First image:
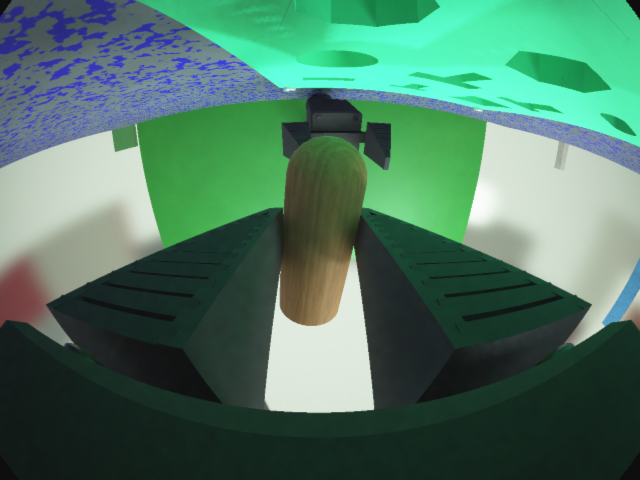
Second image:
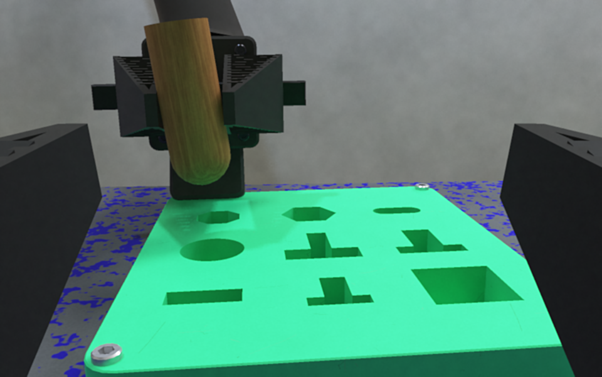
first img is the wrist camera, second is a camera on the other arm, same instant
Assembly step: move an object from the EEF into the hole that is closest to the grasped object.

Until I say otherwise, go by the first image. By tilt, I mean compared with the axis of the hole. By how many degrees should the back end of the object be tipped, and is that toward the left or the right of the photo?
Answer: 7°, toward the right.
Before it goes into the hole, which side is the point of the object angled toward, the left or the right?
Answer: It's angled toward the right.
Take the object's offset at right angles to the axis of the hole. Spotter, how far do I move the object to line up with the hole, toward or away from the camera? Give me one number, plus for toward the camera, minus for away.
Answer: -8.7 mm
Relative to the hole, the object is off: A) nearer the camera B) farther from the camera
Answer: A
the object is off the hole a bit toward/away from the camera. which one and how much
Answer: toward, 8.7 mm
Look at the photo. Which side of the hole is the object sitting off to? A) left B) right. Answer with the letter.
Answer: A
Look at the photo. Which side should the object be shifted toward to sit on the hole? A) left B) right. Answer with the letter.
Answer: B
